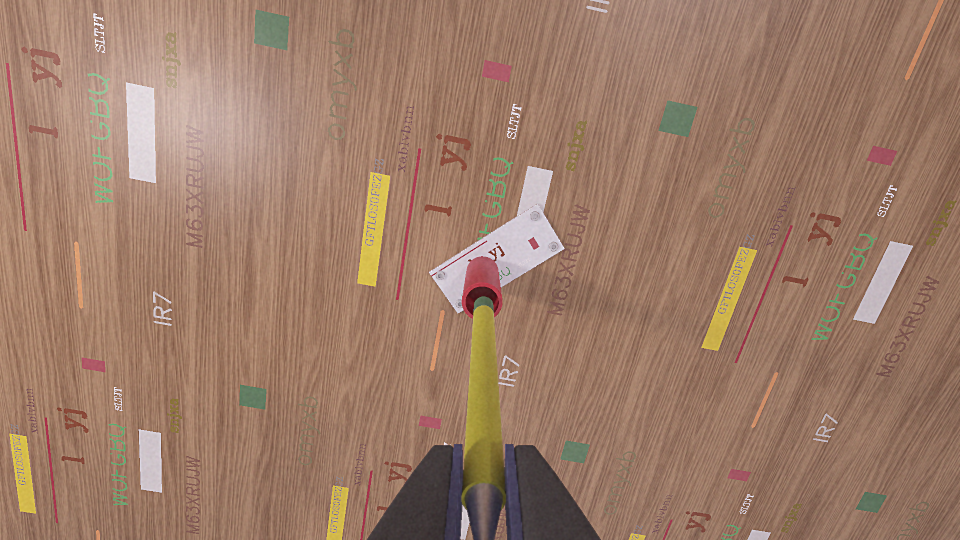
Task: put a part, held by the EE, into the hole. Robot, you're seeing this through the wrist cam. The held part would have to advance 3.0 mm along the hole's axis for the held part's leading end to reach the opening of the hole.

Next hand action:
It's lined up and straight, so slide it straight in.
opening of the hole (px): x=482, y=302
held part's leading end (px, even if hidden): x=483, y=305
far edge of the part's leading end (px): x=483, y=312
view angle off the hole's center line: 20°
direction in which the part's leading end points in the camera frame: [0.00, -0.27, 0.96]
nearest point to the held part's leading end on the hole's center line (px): x=482, y=304
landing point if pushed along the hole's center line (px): x=483, y=302
